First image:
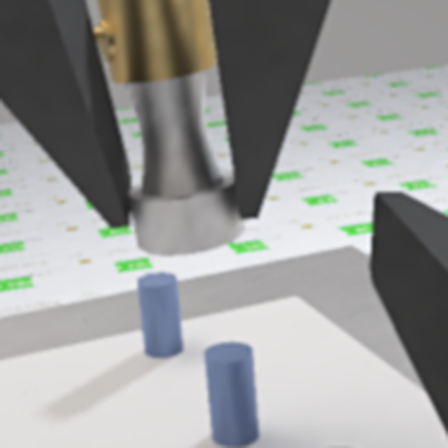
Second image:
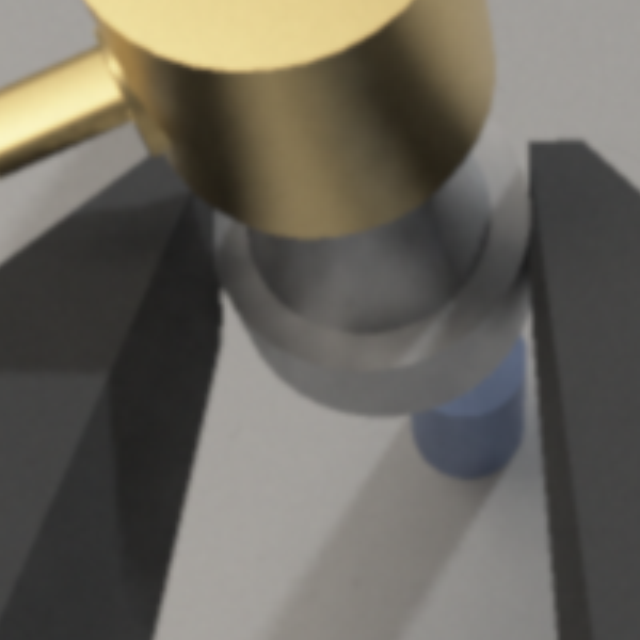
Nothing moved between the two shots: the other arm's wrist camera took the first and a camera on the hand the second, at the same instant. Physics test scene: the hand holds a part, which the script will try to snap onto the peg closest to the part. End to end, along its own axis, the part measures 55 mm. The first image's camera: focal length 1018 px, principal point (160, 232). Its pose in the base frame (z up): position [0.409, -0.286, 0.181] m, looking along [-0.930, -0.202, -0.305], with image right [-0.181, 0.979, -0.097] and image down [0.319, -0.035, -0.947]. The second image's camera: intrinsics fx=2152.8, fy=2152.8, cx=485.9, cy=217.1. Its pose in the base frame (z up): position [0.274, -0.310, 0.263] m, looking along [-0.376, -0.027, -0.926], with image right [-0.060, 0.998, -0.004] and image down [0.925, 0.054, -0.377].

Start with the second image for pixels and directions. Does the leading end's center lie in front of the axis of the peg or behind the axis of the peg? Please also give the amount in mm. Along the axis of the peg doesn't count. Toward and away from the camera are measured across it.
2.0 mm in front

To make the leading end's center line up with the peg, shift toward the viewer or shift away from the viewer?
Away

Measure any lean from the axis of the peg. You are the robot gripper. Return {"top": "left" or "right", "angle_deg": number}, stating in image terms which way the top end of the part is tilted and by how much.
{"top": "left", "angle_deg": 4}

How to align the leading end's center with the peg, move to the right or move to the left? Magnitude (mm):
5.5 mm right

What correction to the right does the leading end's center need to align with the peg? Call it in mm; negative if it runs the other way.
5.5
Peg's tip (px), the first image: (228, 351)
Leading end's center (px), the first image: (191, 237)
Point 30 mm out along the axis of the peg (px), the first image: (217, 214)
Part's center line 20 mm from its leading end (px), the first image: (175, 140)
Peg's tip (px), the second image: (465, 357)
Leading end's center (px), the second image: (387, 273)
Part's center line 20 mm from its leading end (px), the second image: (351, 165)
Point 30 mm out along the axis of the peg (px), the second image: (459, 223)
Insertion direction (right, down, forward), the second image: [0.00, 0.38, 0.93]
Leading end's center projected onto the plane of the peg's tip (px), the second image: (401, 385)
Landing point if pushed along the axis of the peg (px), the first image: (202, 357)
